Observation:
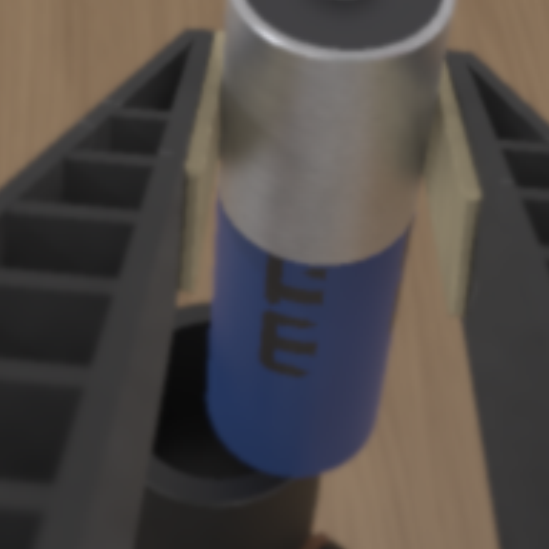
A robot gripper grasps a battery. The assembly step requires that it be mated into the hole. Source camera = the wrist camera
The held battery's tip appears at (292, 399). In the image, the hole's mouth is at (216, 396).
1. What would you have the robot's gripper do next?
Shift the battery 9.4 mm left. Then guide it straight in.
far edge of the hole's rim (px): (224, 320)
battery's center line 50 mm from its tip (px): (324, 124)
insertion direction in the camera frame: [-0.04, 0.76, 0.65]
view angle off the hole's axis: 32°
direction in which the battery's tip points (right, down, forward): [-0.04, 0.76, 0.65]
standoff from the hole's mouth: 1.0 mm
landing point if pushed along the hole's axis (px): (292, 403)
